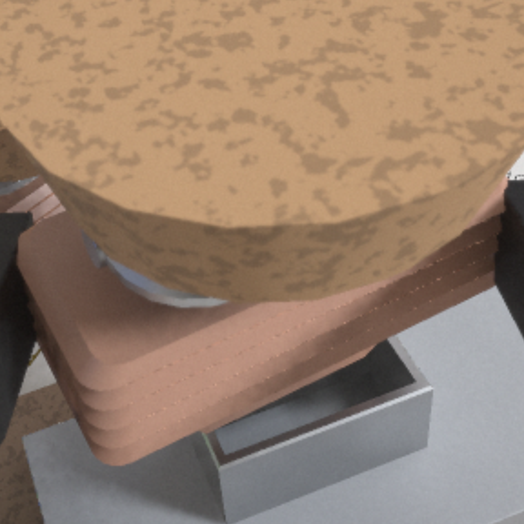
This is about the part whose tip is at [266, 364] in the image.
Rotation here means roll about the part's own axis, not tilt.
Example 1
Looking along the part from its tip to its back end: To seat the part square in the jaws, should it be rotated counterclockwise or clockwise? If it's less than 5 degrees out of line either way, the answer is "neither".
counterclockwise
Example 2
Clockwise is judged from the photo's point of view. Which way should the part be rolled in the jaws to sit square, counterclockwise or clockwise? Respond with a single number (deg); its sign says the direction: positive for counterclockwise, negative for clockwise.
-28
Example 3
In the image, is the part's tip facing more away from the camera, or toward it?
away
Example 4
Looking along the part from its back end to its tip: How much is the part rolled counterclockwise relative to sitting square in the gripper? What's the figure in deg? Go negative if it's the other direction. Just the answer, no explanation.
28
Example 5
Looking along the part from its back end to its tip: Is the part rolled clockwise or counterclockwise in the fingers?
counterclockwise
